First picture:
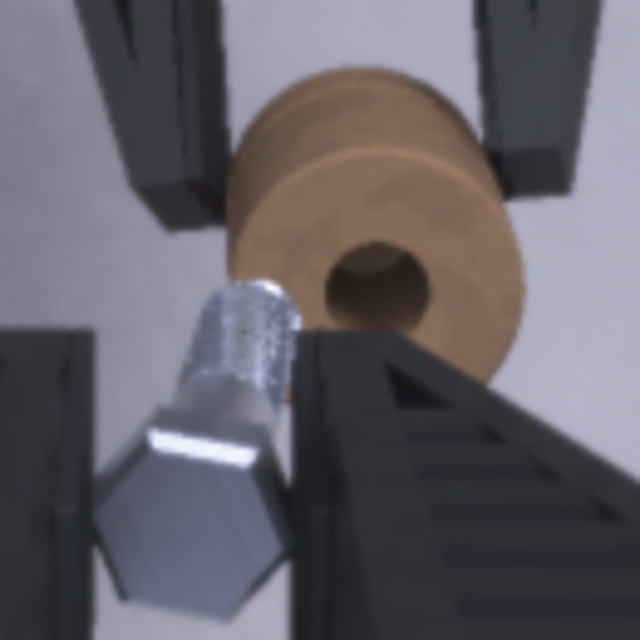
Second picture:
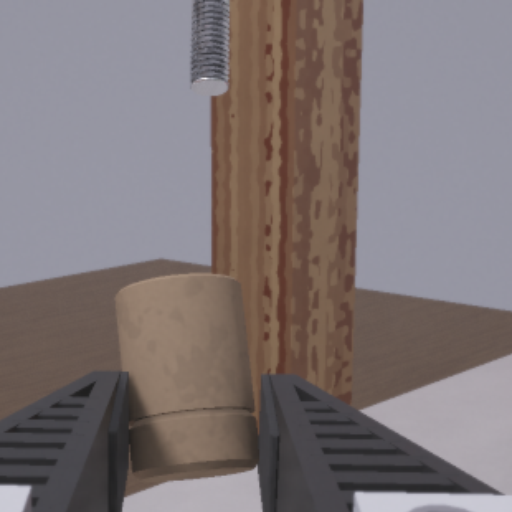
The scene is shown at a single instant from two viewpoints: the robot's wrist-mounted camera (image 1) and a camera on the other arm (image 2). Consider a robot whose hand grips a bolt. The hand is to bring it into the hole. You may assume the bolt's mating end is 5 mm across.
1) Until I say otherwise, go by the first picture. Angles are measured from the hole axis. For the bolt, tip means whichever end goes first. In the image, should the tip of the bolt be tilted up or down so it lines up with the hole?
down

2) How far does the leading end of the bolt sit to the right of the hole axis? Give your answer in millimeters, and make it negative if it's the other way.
-7.3

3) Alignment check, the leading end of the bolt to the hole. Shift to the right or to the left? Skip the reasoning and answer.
Right

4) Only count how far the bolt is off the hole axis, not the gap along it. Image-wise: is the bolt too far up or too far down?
Too far up

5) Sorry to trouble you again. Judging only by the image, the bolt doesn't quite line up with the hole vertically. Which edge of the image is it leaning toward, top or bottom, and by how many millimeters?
Top, 4.7 mm
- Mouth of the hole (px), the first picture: [377, 293]
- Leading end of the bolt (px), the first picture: [251, 326]
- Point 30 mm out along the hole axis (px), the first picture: [408, 458]
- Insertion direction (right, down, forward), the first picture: [0.02, -0.27, 0.96]
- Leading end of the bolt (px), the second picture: [209, 88]
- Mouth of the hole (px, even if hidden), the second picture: [177, 289]
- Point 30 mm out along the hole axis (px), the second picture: [154, 68]
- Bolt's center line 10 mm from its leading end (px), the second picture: [210, 15]
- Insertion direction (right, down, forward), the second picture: [0.10, 0.99, -0.14]
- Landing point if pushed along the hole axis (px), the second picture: [230, 273]
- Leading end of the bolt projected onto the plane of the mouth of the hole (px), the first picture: [245, 209]

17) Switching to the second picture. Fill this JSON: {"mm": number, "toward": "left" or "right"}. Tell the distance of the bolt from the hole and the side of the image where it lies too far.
{"mm": 6.8, "toward": "right"}

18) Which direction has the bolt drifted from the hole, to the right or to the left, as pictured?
It has drifted to the right.
